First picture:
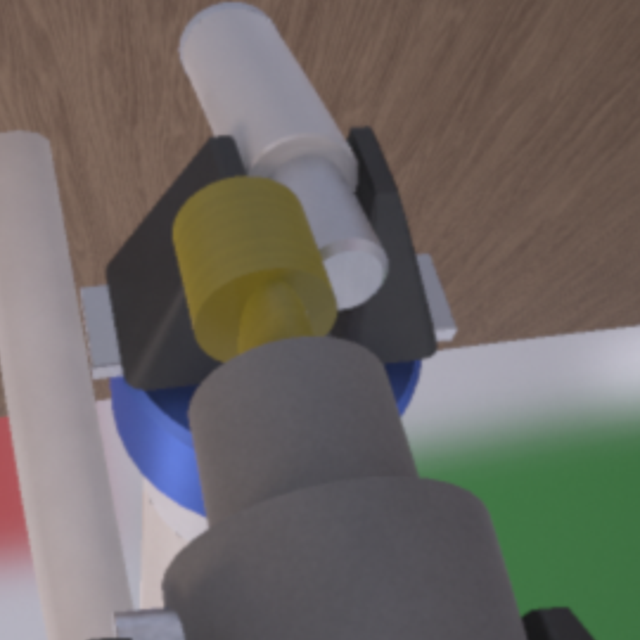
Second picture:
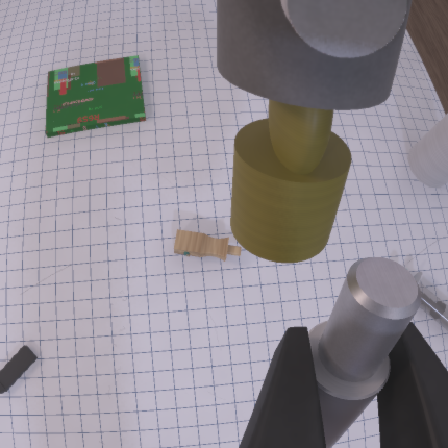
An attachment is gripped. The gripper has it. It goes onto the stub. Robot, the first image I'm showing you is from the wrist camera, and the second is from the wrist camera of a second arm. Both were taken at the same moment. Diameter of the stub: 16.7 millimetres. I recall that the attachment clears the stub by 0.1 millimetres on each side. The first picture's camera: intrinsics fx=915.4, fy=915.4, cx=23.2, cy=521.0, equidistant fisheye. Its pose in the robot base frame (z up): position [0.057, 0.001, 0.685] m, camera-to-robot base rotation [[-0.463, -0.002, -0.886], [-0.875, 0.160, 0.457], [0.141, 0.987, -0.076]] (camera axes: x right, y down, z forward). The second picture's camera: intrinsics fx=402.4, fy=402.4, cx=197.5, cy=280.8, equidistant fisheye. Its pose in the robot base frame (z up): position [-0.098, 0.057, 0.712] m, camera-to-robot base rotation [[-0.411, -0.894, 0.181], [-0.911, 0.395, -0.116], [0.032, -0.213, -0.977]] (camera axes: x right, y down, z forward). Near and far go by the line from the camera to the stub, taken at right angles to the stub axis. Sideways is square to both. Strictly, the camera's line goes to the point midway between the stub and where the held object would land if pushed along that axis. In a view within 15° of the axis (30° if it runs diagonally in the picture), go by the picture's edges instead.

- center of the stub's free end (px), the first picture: (346, 280)
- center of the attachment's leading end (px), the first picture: (239, 226)
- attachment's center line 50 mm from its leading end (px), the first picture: (312, 498)
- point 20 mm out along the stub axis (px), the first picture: (382, 364)
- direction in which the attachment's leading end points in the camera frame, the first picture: [-0.05, -0.87, 0.49]
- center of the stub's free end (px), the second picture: (387, 281)
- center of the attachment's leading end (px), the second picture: (280, 225)
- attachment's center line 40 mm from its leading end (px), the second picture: (308, 41)
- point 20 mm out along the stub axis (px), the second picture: (424, 202)
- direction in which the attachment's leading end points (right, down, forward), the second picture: [0.02, 0.61, 0.79]
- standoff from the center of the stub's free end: 1 mm
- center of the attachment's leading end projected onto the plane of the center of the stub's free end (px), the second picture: (279, 229)
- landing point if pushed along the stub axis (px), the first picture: (237, 222)
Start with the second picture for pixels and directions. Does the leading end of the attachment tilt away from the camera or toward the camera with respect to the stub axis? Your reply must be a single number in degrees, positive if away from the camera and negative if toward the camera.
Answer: +4
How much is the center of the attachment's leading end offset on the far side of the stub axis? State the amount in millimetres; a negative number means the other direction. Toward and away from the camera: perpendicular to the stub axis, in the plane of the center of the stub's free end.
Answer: +4
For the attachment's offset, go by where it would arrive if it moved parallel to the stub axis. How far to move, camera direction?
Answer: 4 mm toward the camera.
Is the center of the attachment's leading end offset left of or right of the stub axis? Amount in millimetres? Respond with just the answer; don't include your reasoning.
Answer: left, 25 mm
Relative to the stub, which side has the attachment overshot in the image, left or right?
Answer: Left
